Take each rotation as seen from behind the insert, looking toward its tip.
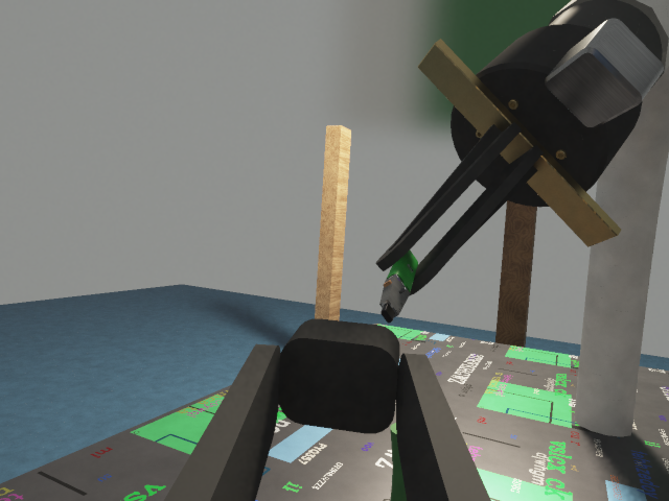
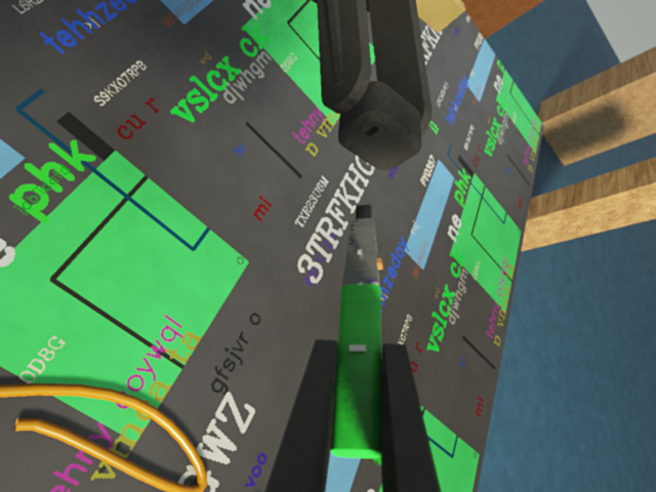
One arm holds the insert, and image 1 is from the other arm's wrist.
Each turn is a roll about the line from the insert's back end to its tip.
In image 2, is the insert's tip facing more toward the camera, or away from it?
away

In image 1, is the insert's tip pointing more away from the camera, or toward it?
toward
